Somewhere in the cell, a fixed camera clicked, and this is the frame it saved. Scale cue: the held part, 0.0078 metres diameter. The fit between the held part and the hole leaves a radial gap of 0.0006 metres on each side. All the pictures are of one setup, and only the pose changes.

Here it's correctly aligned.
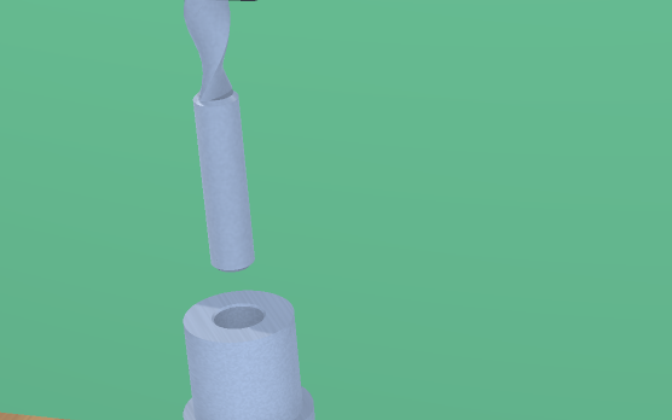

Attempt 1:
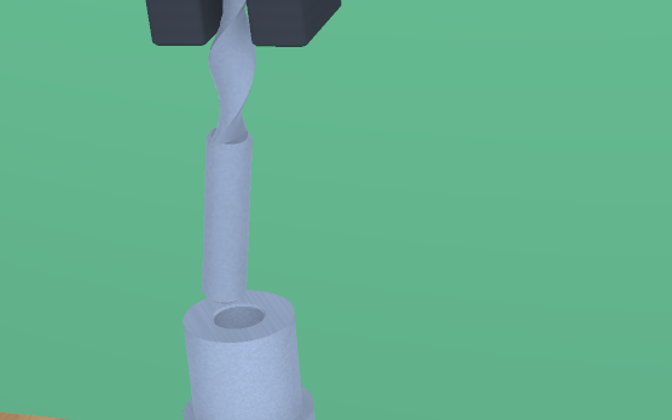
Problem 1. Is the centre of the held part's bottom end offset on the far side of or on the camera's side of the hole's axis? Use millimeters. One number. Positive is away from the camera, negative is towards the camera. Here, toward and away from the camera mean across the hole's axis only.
-5.3

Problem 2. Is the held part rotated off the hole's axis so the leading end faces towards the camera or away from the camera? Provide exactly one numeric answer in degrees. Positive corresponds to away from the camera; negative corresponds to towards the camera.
8.8

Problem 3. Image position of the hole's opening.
(238, 316)

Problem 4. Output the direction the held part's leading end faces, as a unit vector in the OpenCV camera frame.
[-0.06, 0.80, 0.60]

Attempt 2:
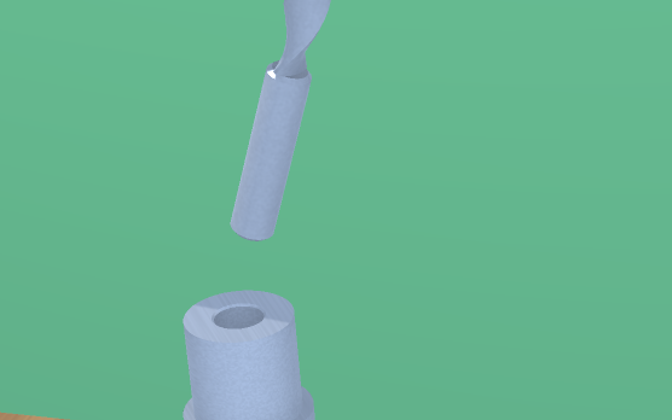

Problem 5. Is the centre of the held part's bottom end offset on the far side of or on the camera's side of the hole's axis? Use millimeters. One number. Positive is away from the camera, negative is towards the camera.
-1.6

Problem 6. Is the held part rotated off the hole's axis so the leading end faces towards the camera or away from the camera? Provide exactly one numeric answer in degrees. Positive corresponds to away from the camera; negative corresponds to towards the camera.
7.3

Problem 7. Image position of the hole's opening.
(238, 316)

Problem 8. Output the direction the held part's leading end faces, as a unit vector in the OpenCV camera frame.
[-0.23, 0.80, 0.55]

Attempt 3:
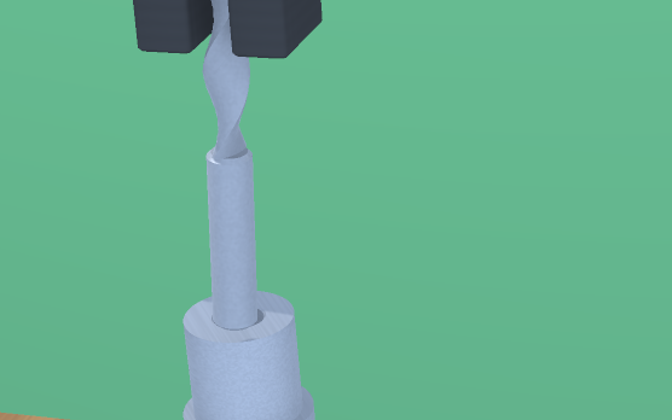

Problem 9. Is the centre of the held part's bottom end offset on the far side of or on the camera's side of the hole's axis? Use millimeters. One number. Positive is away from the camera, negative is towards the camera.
-11.3

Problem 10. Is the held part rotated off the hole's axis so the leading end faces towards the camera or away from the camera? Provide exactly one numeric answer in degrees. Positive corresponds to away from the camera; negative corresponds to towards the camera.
1.1

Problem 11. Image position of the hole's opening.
(238, 316)

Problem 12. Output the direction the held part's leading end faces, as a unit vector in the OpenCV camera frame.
[0.00, 0.87, 0.49]

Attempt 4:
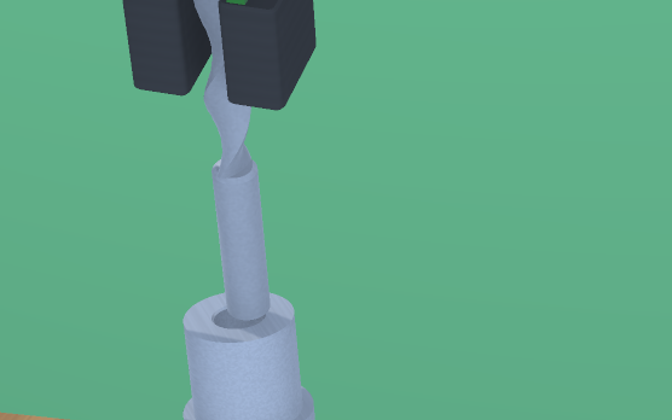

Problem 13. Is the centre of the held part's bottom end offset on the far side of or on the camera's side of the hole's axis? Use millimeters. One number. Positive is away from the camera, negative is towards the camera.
-1.7

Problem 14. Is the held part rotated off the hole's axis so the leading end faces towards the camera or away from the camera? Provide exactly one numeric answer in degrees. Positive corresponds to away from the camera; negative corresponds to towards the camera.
15.0

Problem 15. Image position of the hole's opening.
(238, 316)

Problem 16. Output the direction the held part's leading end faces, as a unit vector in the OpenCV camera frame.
[0.04, 0.72, 0.69]

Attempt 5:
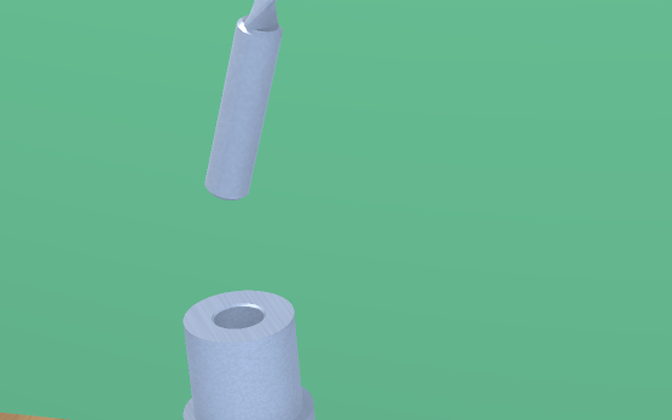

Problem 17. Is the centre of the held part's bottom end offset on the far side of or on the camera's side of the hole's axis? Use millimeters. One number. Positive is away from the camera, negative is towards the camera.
-1.6

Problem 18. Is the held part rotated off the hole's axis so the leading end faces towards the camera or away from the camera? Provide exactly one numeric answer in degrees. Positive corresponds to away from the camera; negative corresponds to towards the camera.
5.7

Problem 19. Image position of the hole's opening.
(238, 316)

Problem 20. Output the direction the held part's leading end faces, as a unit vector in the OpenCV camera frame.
[-0.21, 0.82, 0.53]

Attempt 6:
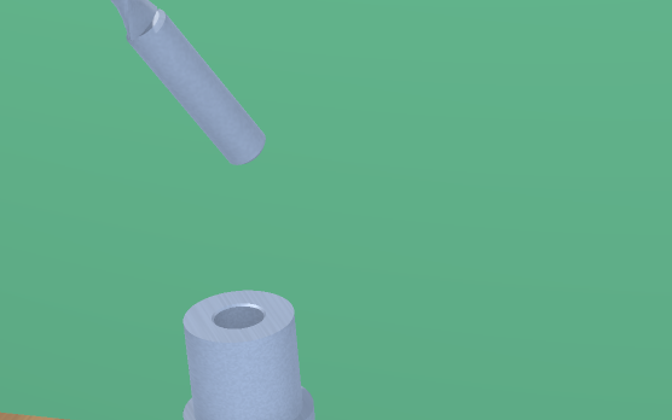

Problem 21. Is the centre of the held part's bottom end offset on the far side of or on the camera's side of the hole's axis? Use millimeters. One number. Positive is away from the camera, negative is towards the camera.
1.6

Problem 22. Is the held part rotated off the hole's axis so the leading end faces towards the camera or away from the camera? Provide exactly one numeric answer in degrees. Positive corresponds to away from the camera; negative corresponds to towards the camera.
14.9

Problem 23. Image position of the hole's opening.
(238, 316)

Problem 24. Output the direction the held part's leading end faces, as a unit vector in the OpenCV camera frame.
[0.50, 0.59, 0.63]

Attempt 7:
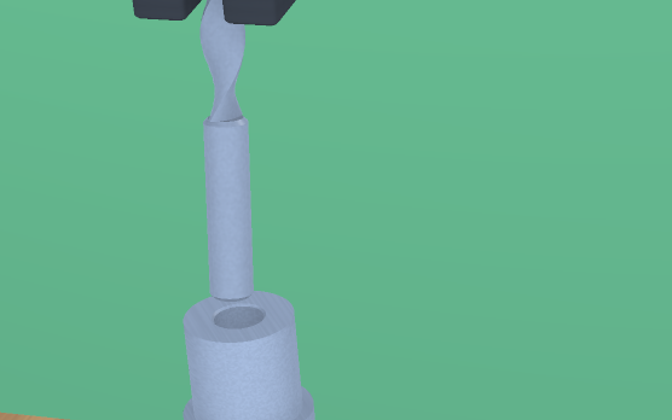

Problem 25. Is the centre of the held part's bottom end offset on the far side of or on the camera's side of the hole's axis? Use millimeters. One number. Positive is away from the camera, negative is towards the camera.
-1.6

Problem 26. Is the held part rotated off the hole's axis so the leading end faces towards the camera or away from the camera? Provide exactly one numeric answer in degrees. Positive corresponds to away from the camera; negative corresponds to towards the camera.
-8.4

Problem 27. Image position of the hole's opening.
(238, 316)

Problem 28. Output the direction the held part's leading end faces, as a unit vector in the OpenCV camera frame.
[0.01, 0.94, 0.34]
